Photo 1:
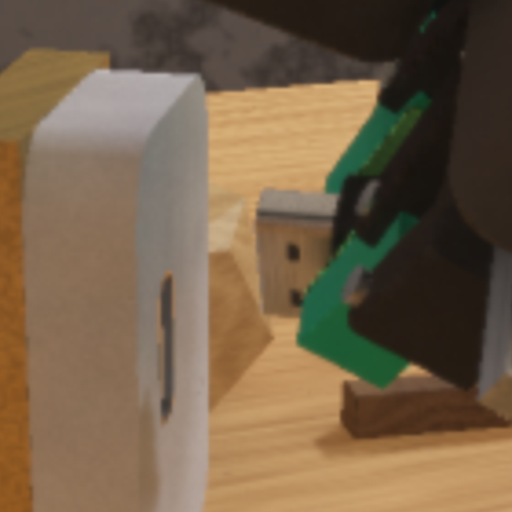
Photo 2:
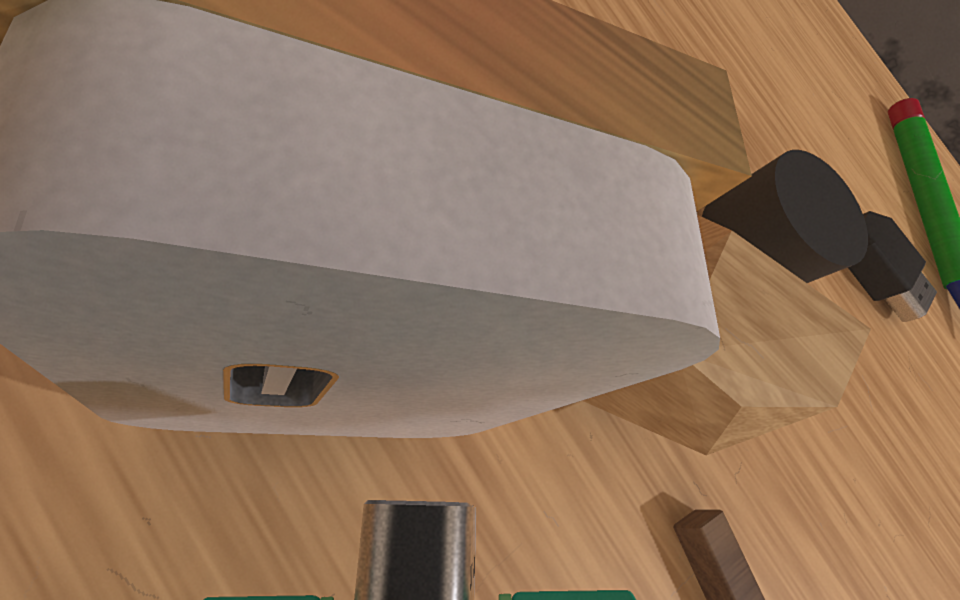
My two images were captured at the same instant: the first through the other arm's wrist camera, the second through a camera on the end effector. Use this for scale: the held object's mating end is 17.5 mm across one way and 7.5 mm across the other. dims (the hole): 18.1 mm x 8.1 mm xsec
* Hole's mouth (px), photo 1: [166, 348]
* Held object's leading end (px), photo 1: [263, 253]
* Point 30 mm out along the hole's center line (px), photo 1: [404, 364]
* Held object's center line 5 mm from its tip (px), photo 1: [301, 256]
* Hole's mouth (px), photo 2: [277, 389]
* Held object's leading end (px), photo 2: [428, 503]
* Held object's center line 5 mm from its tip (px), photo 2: [424, 572]
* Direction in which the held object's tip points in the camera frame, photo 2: [0.02, -0.93, 0.37]
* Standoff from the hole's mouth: 10.4 mm
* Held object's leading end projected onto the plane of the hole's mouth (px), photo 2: [430, 377]
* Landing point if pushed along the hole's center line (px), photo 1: [183, 247]

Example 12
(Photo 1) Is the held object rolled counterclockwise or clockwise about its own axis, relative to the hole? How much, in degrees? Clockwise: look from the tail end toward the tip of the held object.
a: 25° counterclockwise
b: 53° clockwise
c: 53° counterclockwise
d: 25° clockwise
a

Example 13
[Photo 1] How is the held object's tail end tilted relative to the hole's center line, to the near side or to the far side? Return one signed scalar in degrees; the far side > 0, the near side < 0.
-2

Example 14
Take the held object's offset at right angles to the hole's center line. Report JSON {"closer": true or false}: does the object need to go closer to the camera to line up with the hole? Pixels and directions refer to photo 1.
{"closer": true}

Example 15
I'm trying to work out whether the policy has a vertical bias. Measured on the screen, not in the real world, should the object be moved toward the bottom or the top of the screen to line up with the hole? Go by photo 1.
Bottom

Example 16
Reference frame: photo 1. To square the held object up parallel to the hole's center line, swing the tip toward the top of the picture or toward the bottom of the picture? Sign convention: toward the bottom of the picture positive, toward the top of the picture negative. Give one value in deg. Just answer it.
+1
